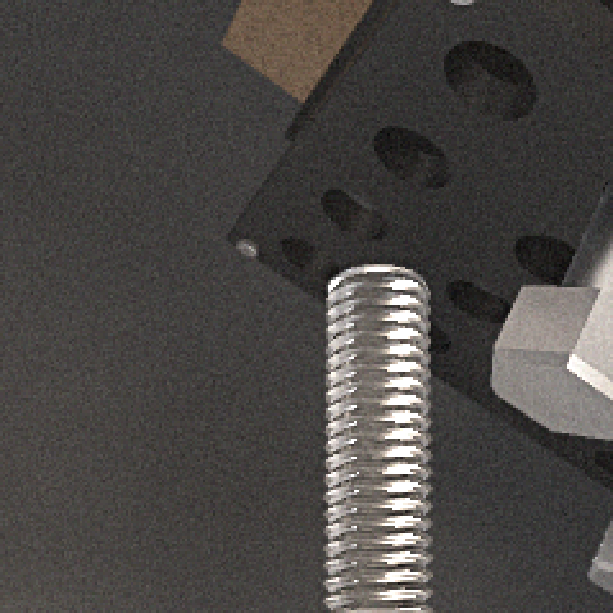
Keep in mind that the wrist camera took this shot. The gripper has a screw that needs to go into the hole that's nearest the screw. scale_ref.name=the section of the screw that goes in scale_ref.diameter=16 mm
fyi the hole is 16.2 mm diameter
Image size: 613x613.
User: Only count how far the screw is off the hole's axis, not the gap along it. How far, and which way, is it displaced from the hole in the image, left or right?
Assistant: 1.0 mm left
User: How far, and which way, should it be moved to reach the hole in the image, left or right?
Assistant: 1.0 mm right
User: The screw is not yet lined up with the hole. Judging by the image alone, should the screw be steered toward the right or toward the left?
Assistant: Toward the right
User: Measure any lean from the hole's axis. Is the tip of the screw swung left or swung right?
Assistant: It's swung left.
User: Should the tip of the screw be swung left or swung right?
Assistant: It should be swung right.
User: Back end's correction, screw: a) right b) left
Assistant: b
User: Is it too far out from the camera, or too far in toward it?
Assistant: Too far out from the camera, 1.0 mm.
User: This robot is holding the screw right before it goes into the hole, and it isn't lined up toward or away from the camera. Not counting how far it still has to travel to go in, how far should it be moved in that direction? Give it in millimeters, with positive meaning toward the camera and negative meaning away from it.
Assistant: +1.0 mm
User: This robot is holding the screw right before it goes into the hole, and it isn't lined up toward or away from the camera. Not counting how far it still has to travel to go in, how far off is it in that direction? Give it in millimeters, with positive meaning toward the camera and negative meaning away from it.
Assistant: -1.0 mm
